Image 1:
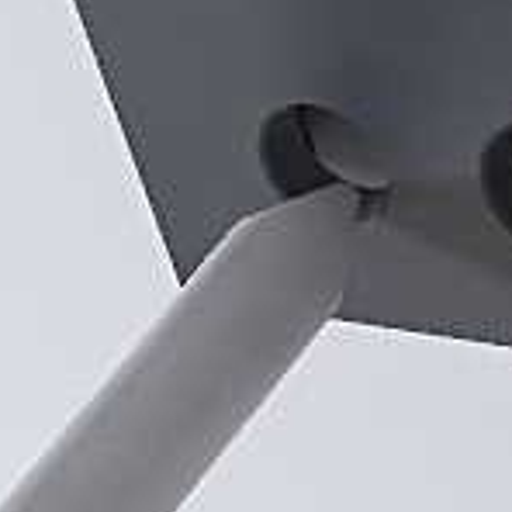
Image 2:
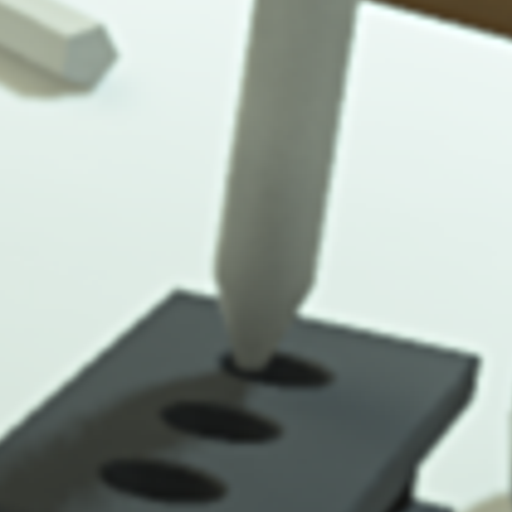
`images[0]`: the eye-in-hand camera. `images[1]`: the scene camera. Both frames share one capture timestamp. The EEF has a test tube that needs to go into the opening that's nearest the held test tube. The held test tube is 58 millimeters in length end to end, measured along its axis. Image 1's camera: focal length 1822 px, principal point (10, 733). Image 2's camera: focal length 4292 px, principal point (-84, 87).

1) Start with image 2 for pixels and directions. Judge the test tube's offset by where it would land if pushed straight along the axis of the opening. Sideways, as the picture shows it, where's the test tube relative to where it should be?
Too far left
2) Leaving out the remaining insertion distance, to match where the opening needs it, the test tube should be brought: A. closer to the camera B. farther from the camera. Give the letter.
B
